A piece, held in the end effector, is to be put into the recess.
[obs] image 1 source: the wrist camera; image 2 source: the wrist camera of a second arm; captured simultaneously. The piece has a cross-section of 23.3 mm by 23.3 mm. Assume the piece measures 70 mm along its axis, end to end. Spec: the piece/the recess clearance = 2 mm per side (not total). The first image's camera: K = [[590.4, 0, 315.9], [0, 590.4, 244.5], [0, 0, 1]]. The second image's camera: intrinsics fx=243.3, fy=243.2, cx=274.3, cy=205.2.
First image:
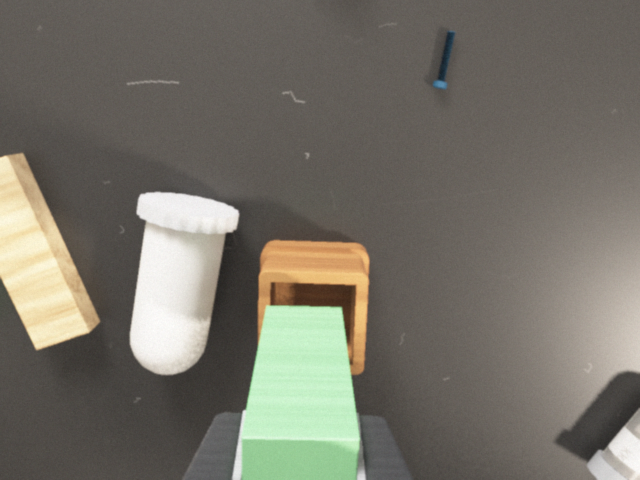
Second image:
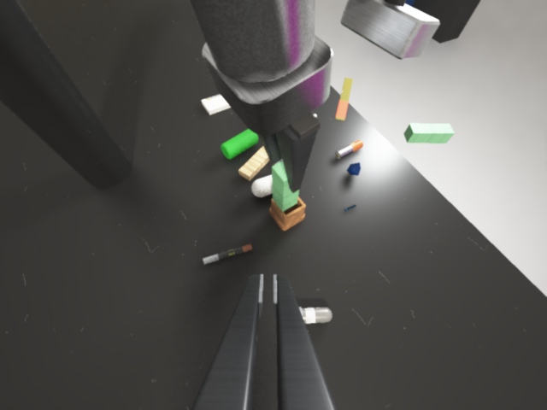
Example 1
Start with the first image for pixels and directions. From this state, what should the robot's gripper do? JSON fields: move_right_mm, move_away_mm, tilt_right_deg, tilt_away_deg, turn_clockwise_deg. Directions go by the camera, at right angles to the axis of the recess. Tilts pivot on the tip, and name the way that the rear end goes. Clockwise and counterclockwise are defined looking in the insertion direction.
{"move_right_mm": 2.6, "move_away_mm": -4.3, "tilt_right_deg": -1, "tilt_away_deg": -2, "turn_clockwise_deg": 0}
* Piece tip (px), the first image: [303, 340]
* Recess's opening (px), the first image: [312, 323]
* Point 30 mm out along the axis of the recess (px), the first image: [310, 363]
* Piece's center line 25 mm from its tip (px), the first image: [301, 379]
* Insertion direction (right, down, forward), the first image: [0.01, -0.23, 0.97]
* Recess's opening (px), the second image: [288, 202]
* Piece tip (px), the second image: [284, 201]
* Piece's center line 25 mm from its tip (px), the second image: [285, 191]
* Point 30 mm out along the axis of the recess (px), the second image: [290, 190]
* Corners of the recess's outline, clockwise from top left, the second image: [274, 200], [290, 190], [302, 205], [285, 215]
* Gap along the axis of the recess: 4 mm
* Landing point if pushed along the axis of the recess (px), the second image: [284, 202]
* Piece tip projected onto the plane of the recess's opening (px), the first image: [303, 336]

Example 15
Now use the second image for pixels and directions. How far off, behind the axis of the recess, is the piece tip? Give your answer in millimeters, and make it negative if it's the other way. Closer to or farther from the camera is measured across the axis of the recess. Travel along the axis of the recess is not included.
-1

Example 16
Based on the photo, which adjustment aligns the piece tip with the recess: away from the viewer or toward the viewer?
Away
